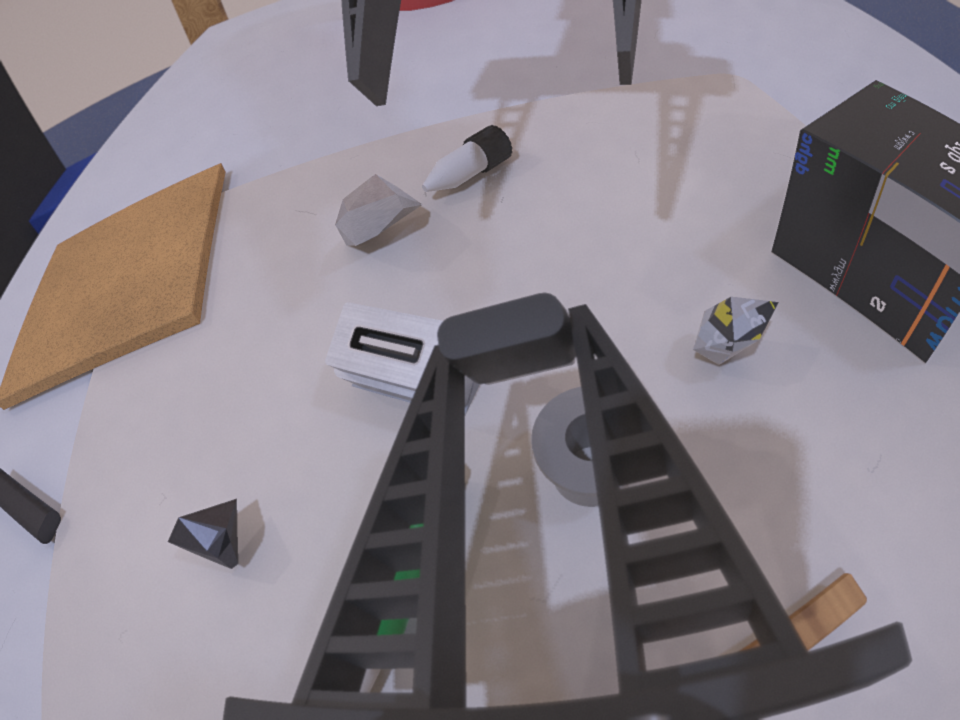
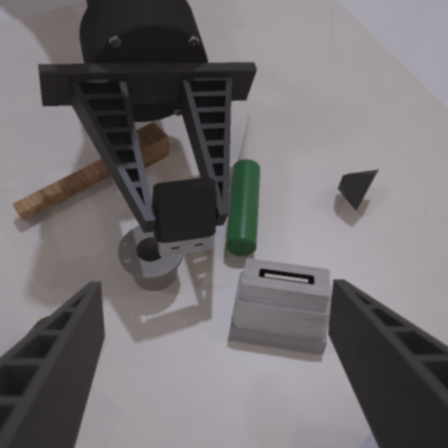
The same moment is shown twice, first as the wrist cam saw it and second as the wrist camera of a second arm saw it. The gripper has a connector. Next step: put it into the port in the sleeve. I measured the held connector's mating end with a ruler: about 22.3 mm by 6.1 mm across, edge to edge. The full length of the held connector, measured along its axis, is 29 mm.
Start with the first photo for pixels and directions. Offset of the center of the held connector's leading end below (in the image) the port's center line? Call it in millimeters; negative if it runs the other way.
10.7
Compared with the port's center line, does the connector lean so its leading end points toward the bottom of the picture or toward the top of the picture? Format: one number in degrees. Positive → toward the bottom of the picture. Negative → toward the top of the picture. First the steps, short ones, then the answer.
Leading end at x=527, y=363
20 mm back along its center line: x=509, y=339
If it were straight, that would be at x=506, y=338
The difference has a component of 1.1 px toward the bottom of the picture
At about 4.74 px/mm, that's 1.1 / 4.74 = 0.2 mm
Its rear end leans asin(0.2 / 20) = 1° that way, so its leading end points toward the top of the picture
Final answer: -1
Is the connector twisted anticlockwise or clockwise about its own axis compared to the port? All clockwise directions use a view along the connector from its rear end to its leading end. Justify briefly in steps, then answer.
Across its leading end, its midline runs from x=482, y=374 to x=573, y=352
Matched to the port, that would run from x=483, y=353 to x=573, y=373
So it's rolled about 27° anticlockwise
Final answer: anticlockwise
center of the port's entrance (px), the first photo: x=385, y=344
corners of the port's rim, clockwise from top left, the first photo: x=355, y=325, x=424, y=340, x=417, y=364, x=348, y=347
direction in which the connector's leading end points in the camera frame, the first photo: [0.26, 0.24, 0.93]
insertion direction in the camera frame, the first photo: [0.29, 0.25, 0.92]
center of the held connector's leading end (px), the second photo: x=185, y=249
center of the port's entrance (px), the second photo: x=286, y=276
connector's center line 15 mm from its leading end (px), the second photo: x=184, y=217
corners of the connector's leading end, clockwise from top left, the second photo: x=157, y=249, x=208, y=241, x=212, y=249, x=160, y=257
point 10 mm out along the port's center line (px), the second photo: x=290, y=256
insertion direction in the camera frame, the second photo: [-0.04, 0.81, 0.59]
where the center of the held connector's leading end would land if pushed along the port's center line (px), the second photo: x=184, y=264
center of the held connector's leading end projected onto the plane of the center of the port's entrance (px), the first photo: x=534, y=370
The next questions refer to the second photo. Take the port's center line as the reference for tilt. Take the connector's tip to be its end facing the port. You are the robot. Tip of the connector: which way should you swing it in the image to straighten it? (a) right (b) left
b
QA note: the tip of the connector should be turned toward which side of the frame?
Left
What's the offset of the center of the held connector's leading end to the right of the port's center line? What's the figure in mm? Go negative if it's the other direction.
-43.0
